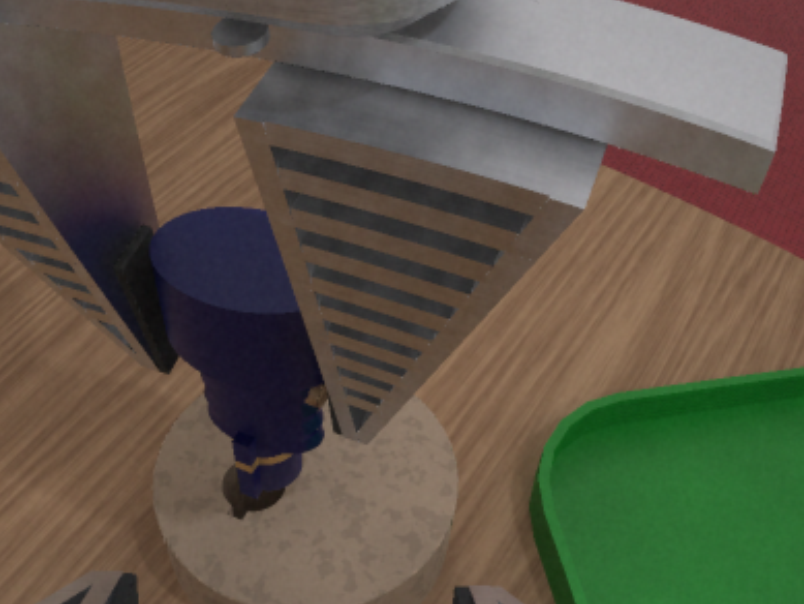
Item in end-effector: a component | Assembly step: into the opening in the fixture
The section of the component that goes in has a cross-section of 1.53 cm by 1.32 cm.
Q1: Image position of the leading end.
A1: (270, 464)
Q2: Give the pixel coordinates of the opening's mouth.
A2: (253, 483)
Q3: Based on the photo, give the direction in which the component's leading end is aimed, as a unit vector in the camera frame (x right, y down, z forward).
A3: [0.02, 0.55, 0.84]
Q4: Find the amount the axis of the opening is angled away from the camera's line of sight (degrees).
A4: 34
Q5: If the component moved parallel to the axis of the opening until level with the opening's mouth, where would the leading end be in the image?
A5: (273, 490)
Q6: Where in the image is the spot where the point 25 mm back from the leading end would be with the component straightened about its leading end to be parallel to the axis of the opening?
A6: (260, 382)
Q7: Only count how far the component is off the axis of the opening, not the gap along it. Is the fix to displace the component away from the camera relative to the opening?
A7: Yes
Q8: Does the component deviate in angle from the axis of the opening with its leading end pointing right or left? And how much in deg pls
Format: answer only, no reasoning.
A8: 0°
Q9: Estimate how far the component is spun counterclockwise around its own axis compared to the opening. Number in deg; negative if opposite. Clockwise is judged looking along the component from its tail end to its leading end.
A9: -2
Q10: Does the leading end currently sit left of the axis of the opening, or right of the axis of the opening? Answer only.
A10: Right
